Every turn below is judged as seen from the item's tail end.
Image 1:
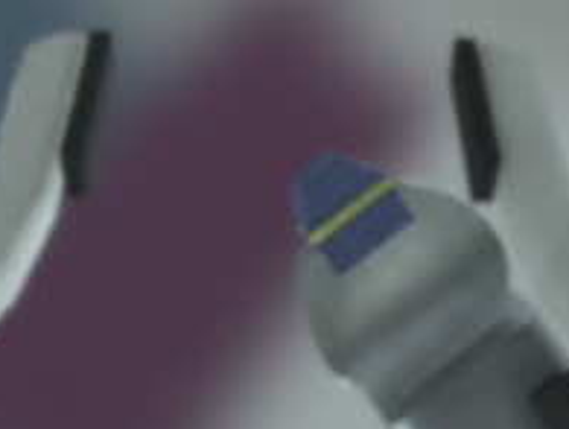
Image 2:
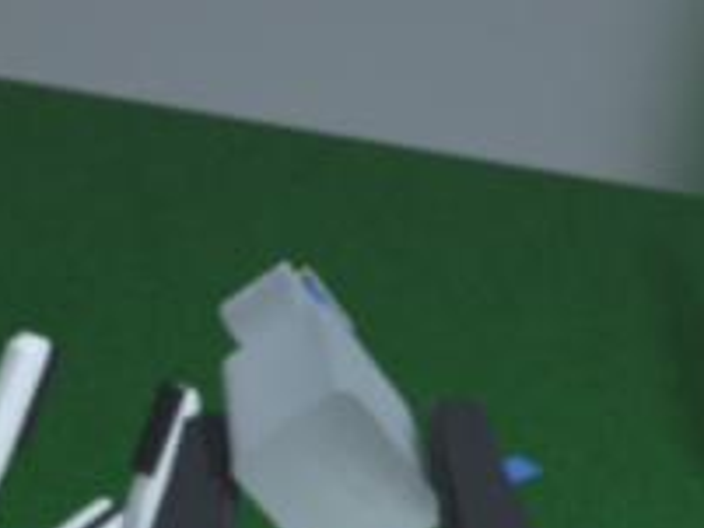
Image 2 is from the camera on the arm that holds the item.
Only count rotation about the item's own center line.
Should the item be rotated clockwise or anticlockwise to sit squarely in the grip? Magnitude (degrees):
Clockwise, 31°

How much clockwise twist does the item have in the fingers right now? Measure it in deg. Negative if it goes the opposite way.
-31
